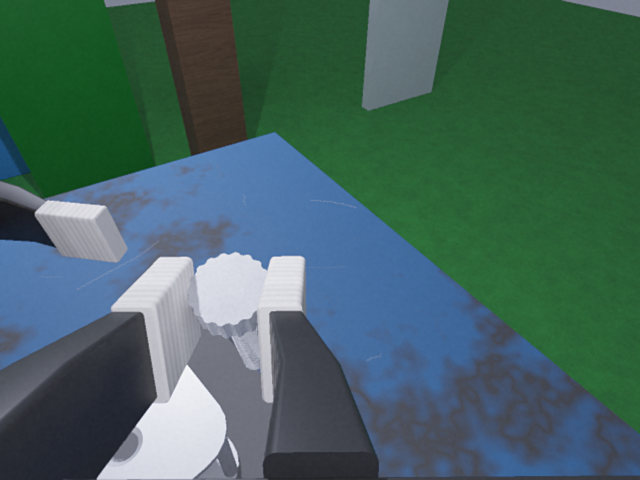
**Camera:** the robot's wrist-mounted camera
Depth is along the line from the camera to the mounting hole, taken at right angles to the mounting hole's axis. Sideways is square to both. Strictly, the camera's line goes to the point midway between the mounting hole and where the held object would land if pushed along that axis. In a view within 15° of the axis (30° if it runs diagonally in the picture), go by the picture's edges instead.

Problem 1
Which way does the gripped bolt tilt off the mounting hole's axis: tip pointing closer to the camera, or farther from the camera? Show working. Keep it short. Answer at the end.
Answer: Tip at (255, 358)
30 mm back along its center line: (241, 320)
If it were straight, that would be at (244, 299)
The difference has a component of 16.1 px closer to the camera
At about 2.88 px/mm, that's 16.1 / 2.88 = 5.6 mm
Its top leans asin(5.6 / 30) = 11° that way, so its tip points farther from the camera
Answer: farther
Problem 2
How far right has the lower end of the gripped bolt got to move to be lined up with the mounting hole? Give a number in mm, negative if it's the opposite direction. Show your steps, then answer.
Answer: Tip at (255, 358), mounting hole at (121, 445)
Gap along the axis ≈ 8.1 mm
Pushed straight in, it lands at (257, 371)
Its miss has a component of 153.9 px right
Scale that way ≈ 3.43 px/mm
Offset = 153.9 / 3.43 = 44.9 mm
Answer: -44.9
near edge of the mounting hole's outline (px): (125, 458)
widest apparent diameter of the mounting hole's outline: 37 px
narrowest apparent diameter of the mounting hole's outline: 26 px
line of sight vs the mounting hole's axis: 31°
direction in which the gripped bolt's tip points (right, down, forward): [0.00, 0.58, 0.82]
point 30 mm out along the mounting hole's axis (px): (83, 395)
